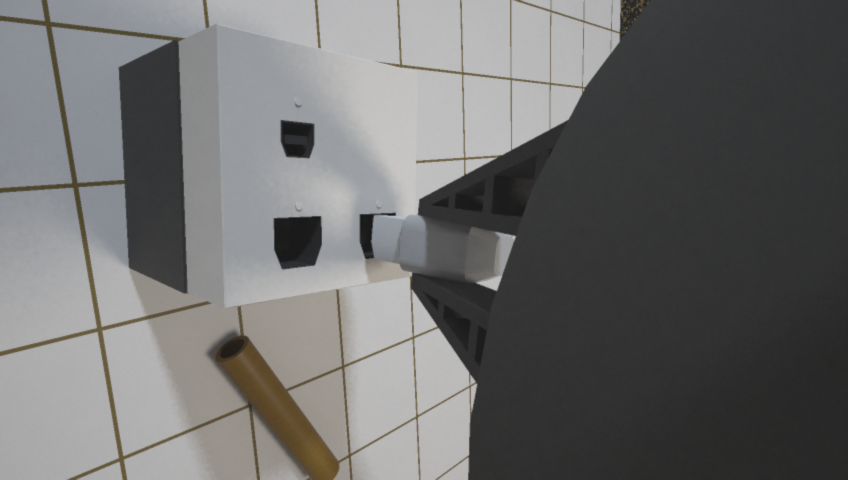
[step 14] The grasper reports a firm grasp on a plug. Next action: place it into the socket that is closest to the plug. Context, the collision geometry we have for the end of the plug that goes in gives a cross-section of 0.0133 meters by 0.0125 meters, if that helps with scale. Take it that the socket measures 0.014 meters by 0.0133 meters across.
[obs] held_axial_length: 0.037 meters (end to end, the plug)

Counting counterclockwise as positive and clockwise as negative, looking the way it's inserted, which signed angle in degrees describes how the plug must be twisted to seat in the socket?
4°

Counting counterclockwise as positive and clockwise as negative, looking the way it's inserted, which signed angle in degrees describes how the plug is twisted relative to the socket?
-4°

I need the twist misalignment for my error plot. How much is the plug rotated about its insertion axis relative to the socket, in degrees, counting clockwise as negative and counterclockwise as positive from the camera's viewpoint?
-4°

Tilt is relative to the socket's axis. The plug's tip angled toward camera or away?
toward

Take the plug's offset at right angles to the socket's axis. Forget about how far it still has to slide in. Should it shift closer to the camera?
No

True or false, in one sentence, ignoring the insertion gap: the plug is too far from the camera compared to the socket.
False, it is not too far from the camera.

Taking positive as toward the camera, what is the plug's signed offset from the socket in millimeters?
+1 mm
